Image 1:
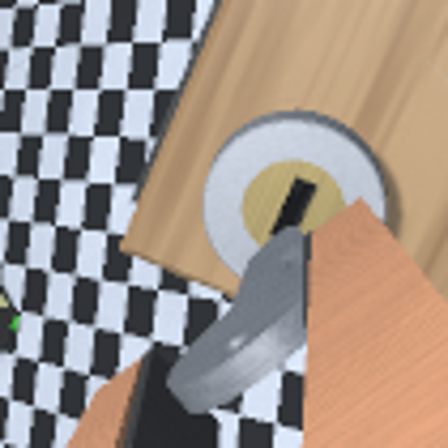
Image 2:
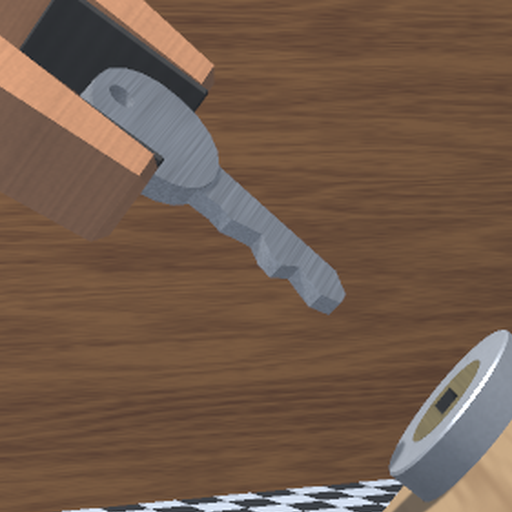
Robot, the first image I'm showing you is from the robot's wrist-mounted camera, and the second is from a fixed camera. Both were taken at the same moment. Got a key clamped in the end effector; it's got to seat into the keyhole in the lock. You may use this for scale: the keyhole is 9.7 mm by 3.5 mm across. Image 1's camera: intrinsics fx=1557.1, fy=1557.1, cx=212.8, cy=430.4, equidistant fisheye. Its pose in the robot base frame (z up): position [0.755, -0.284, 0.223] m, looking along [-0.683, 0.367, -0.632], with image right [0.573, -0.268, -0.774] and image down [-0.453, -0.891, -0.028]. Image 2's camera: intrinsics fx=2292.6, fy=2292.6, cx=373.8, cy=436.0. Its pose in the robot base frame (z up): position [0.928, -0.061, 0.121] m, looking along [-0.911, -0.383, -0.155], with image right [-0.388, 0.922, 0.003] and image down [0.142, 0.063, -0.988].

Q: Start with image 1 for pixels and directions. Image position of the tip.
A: (285, 240)

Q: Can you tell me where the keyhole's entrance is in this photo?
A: (293, 210)

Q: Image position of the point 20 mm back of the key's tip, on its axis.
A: (268, 291)

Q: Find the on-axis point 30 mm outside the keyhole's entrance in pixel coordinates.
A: (282, 281)

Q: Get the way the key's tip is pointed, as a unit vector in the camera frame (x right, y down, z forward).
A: [0.14, -0.41, 0.90]

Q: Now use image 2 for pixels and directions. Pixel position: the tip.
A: (337, 304)

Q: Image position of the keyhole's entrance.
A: (446, 400)

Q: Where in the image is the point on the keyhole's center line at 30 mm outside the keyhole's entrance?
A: (282, 269)

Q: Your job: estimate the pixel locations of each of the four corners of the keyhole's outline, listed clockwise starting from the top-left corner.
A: (449, 387), (458, 396), (442, 415), (434, 405)

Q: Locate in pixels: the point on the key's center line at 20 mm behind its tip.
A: (230, 209)

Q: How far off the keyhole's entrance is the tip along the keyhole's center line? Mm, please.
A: 21.1 mm

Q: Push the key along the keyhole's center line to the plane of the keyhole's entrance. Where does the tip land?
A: (452, 397)

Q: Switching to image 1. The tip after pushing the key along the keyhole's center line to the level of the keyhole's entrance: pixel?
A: (293, 194)

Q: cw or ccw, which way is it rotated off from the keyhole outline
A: cw

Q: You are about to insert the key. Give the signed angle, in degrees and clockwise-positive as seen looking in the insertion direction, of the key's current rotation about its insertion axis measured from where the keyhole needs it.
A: +28.6°

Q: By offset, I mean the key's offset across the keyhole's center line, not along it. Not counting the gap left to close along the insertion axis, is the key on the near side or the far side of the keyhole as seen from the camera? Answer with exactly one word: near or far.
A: near

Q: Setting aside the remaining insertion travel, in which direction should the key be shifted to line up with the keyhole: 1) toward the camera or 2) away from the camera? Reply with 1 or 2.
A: 2

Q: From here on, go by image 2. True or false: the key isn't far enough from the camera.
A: True
